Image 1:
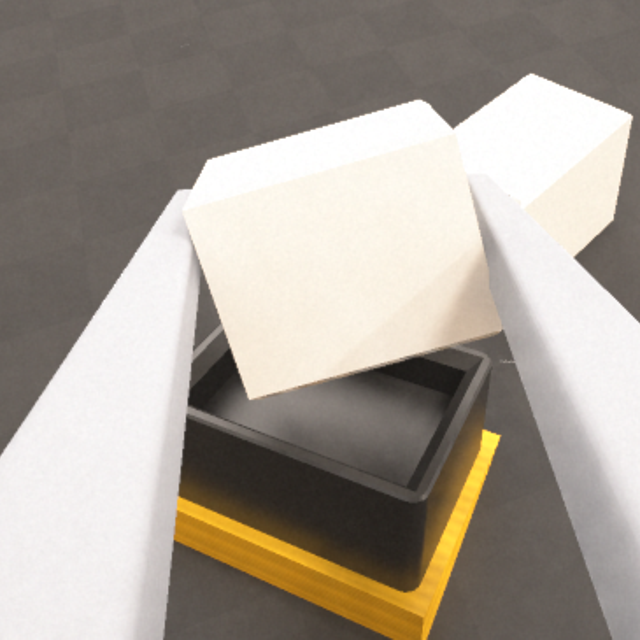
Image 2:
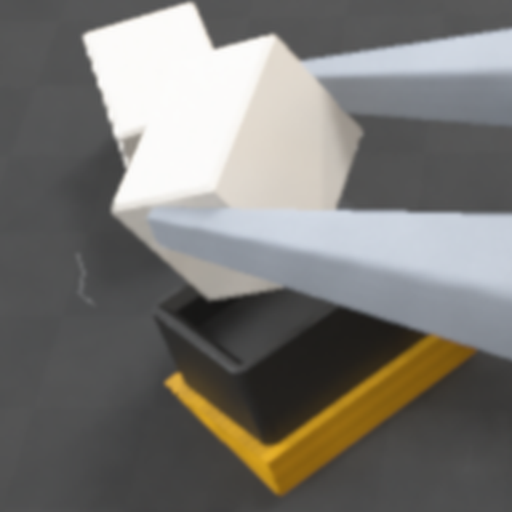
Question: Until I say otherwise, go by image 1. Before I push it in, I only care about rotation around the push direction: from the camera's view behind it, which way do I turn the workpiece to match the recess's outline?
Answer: Clockwise
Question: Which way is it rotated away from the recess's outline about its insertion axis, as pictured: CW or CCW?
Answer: CCW
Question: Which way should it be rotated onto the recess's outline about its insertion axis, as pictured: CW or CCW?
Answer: CW
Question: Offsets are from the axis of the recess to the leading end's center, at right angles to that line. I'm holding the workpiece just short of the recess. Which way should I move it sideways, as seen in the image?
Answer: Left.
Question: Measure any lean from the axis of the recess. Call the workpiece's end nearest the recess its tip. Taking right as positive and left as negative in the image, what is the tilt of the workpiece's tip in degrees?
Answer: 16°
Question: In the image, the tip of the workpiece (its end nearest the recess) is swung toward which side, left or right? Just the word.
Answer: right
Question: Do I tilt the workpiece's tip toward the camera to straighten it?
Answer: No.
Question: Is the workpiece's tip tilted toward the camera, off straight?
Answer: Yes.
